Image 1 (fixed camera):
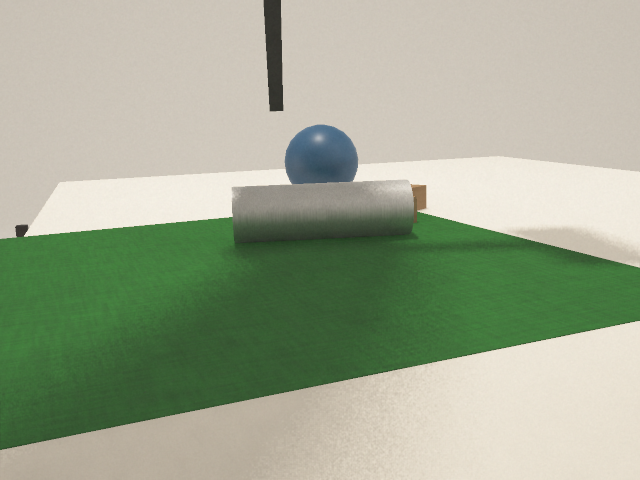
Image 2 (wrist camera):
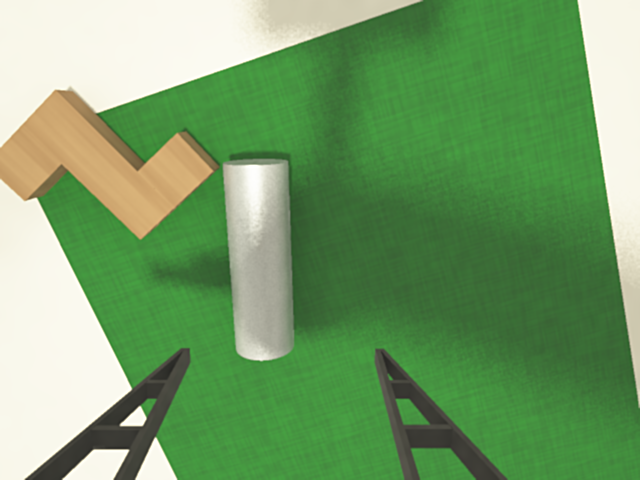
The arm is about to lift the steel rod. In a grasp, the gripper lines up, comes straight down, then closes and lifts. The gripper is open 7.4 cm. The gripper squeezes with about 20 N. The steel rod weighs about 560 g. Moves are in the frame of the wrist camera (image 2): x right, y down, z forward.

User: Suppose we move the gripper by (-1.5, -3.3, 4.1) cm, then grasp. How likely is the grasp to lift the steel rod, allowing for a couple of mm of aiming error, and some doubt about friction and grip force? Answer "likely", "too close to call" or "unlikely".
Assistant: too close to call
